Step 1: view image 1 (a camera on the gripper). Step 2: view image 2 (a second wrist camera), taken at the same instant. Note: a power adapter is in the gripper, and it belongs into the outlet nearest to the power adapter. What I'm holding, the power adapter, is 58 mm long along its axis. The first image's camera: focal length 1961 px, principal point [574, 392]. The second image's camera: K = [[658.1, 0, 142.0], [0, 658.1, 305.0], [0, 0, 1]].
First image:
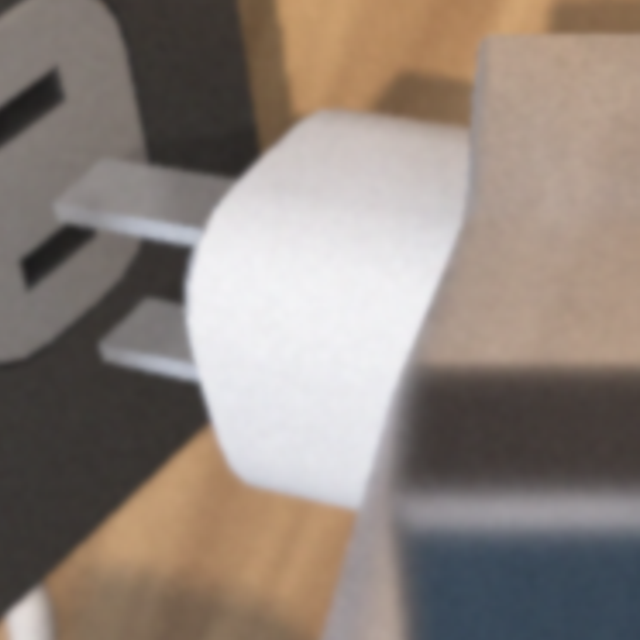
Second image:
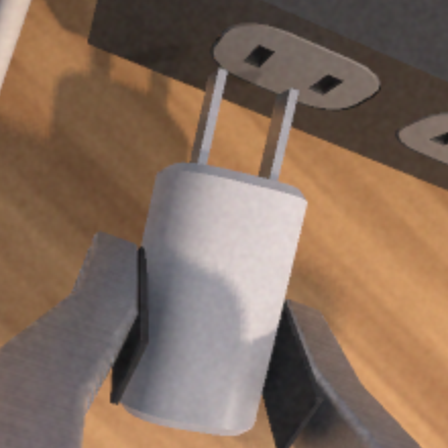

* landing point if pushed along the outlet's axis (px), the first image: [58, 242]
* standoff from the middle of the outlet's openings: 4.2 mm
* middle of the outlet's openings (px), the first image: [42, 181]

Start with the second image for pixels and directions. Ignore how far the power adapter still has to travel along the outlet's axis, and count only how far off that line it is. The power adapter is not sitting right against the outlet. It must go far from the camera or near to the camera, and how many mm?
Far from the camera, by 1.4 mm.

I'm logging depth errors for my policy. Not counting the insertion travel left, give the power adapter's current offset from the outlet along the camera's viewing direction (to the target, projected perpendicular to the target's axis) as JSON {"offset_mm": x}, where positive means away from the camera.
{"offset_mm": -1.4}
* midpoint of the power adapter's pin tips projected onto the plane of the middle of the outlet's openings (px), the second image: [261, 58]

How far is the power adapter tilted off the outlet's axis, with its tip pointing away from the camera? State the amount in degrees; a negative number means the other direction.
-8

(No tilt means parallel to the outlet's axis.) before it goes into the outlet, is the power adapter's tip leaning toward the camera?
yes

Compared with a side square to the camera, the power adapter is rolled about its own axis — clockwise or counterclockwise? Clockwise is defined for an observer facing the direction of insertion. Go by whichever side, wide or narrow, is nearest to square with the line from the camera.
clockwise
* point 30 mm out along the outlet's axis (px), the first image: [372, 314]
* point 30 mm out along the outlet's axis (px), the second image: [237, 236]
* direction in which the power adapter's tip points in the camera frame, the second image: [0.21, -0.97, -0.10]

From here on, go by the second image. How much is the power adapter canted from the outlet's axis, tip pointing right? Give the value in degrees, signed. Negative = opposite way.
-6

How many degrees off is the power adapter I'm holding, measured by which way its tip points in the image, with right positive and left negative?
-6°
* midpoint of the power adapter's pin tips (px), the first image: [100, 260]
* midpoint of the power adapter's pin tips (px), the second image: [253, 81]
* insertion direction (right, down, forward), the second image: [0.32, -0.95, 0.03]
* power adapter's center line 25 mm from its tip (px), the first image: [385, 314]
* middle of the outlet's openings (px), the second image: [292, 71]
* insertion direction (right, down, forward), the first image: [-0.85, -0.34, 0.39]
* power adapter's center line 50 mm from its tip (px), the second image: [188, 366]

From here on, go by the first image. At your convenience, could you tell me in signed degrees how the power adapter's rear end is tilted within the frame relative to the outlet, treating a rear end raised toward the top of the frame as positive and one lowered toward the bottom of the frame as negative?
+10°

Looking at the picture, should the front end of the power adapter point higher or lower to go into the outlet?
higher
